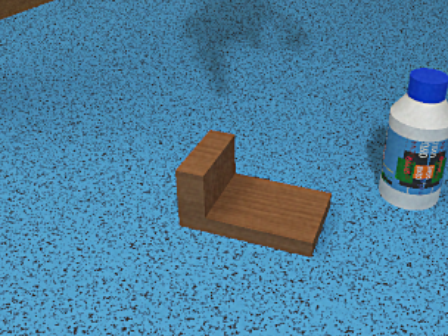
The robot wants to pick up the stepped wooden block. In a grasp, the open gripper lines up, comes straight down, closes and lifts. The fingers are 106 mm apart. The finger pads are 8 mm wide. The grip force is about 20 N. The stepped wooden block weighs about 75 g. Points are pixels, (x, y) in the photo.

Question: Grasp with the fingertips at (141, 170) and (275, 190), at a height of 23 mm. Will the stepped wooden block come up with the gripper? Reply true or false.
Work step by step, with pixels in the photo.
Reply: Way in: clear.
The fingers overlap it by 27 mm from their tips.
Width at the pads: 21 mm
Once gripped, the pads press on it about 5° from head-on.
Weight: about 75 g
Center of mass: (239, 195), 25 mm horizontally from the middle of where it's gripped
The pads can hold that.
Answer: true
